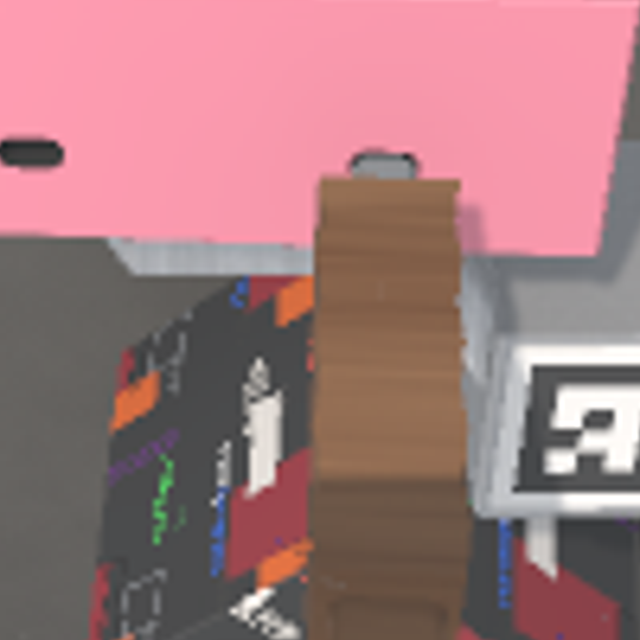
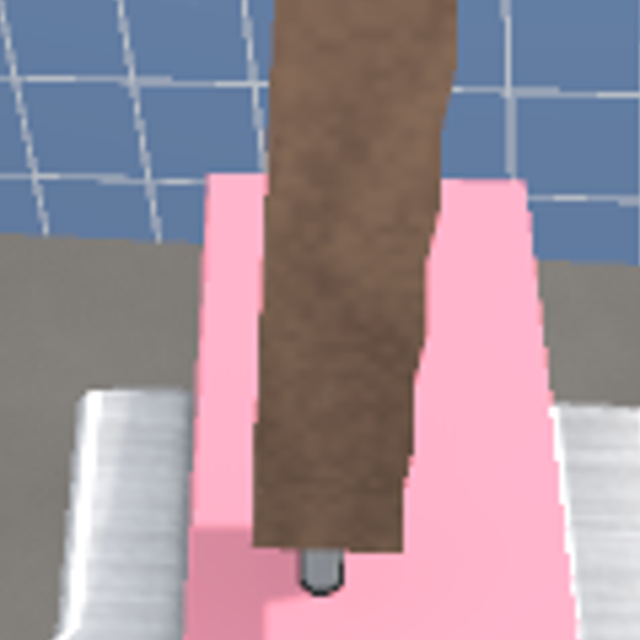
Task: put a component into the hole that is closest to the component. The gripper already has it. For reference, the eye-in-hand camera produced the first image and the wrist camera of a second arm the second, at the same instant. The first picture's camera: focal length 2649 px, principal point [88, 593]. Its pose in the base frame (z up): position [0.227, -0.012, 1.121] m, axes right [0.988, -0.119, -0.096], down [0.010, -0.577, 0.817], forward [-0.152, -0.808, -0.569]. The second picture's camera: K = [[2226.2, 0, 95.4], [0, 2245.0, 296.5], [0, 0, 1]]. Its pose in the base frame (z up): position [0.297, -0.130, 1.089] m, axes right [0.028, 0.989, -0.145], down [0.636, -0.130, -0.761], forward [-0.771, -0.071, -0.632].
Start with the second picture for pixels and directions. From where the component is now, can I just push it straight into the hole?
Yes. It's lined up and straight, so push it straight in.
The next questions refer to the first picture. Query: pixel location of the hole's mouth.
[384, 167]
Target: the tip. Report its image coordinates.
[384, 168]
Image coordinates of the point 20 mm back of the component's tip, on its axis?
[385, 394]
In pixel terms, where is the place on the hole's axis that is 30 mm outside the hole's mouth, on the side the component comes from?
[386, 521]
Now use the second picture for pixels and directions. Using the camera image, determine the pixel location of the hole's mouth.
[320, 563]
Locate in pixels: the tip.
[320, 561]
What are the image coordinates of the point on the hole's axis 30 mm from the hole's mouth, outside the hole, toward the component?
[357, 70]
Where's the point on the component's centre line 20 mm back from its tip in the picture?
[343, 254]
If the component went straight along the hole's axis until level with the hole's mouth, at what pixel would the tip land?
[320, 563]
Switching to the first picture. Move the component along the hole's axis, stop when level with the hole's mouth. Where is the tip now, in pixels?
[384, 167]
